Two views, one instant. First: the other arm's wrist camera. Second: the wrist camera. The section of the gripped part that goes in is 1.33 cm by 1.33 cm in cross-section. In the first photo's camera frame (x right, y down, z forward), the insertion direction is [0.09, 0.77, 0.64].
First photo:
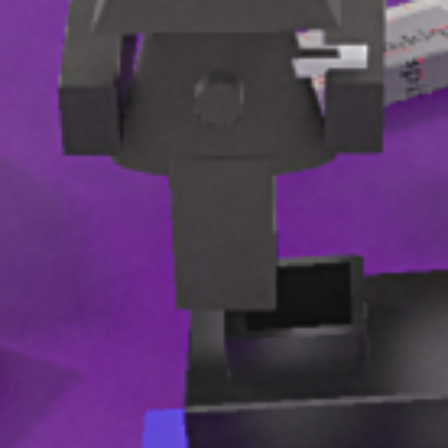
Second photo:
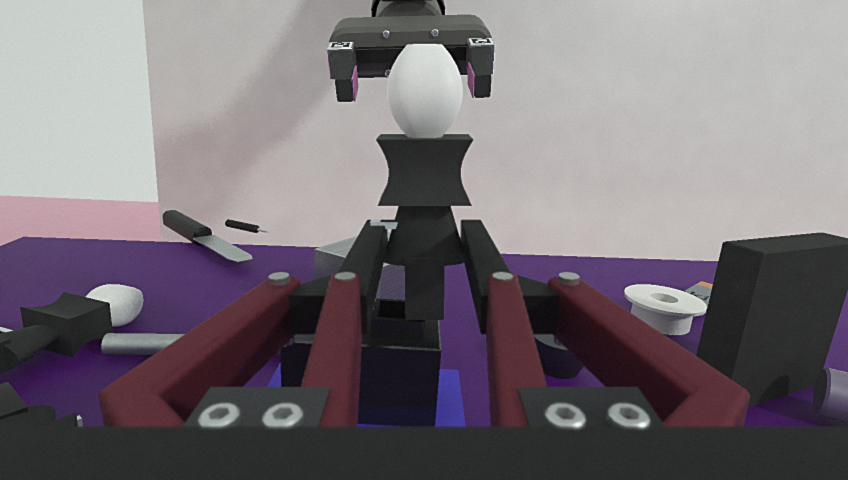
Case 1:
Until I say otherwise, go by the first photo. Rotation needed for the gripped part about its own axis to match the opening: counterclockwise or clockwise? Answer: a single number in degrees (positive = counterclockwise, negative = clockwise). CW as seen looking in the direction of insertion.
-0.1

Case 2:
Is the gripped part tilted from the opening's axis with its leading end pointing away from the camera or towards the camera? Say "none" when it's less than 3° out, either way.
none

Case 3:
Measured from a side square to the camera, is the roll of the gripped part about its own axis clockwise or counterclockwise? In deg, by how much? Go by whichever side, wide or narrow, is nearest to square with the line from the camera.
2.6° clockwise

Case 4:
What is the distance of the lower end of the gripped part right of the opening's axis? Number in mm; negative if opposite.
-9

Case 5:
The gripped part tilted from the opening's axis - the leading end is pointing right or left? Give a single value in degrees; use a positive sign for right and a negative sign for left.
-3.8

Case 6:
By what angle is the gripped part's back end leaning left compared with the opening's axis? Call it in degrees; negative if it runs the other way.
-3.8

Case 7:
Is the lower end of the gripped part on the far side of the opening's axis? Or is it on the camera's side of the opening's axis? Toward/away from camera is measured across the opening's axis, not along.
far side

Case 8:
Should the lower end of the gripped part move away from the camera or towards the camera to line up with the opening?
towards

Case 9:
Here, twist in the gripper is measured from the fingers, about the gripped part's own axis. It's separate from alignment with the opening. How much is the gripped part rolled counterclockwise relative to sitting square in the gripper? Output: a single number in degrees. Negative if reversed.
0.2
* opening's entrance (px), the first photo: [294, 296]
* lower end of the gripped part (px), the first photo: [227, 284]
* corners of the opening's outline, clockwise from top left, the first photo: [240, 268], [350, 261], [352, 325], [237, 331]
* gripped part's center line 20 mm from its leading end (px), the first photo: [223, 152]
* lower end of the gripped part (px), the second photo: [424, 312]
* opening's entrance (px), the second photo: [399, 309]
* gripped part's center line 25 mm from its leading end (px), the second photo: [424, 245]
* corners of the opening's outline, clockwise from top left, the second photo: [380, 300], [420, 302], [420, 319], [376, 317]
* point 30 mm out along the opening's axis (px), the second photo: [403, 229]
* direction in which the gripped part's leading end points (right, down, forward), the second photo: [0.00, 0.96, 0.29]
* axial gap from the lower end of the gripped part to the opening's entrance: 1 mm
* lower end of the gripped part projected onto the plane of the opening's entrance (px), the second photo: [424, 314]
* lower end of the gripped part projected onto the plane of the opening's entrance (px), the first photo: [227, 288]

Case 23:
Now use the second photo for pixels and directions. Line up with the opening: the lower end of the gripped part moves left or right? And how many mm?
9 mm left

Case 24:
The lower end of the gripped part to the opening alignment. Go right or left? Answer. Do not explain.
left
